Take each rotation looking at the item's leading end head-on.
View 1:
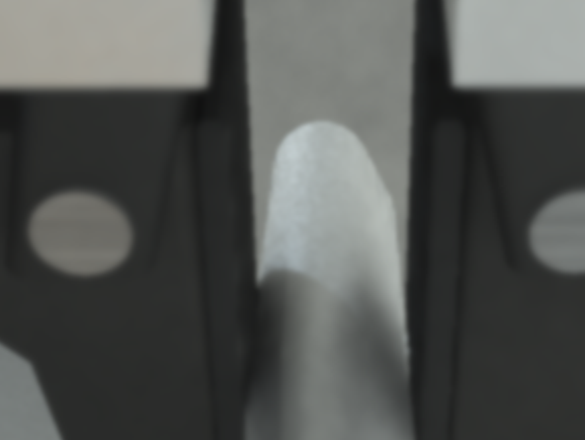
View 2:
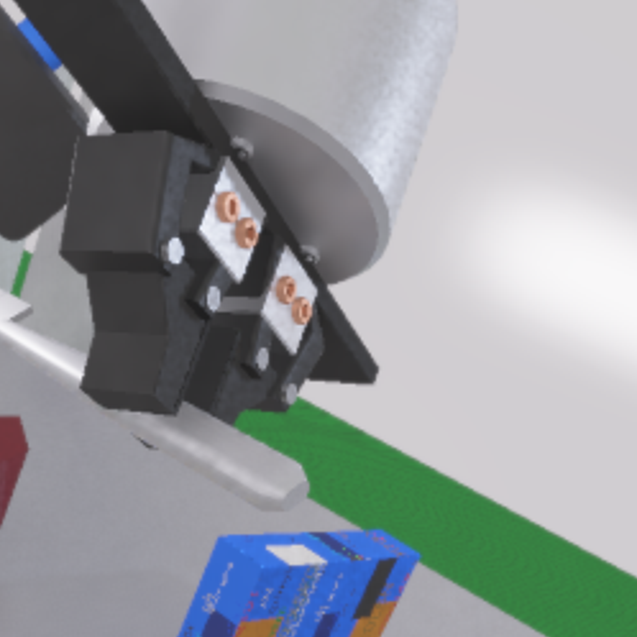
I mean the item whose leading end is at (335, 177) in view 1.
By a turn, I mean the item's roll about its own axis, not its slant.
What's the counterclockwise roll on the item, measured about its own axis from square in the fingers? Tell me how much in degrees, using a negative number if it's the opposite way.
-27
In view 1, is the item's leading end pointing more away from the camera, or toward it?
Away
